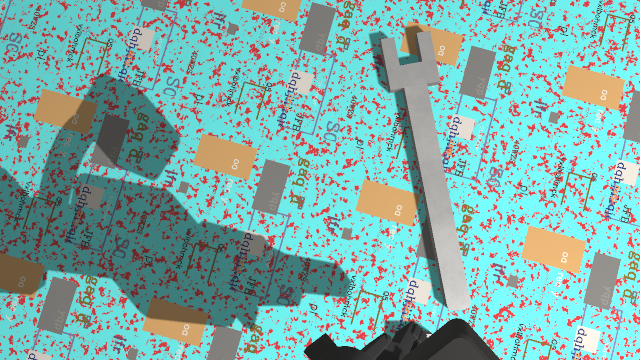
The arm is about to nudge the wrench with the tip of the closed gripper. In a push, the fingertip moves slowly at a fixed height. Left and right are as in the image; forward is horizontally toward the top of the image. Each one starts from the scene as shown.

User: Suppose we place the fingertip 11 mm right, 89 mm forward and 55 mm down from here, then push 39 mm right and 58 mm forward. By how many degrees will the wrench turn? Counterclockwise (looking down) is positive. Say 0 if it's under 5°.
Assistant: 25

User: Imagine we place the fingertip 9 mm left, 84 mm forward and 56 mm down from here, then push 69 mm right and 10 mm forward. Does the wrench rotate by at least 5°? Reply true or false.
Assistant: true

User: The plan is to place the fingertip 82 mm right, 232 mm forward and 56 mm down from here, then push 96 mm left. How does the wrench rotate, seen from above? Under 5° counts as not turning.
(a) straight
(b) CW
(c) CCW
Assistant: c

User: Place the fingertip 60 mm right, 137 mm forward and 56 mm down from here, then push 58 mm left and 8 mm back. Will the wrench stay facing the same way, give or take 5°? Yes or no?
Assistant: No

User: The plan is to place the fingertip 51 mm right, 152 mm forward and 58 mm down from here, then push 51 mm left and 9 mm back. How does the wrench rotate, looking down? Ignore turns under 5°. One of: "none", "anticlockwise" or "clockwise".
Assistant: anticlockwise

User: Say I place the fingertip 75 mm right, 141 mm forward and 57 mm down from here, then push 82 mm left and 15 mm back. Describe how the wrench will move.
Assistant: It slides, and turns clockwise by about 30° (seen from above).
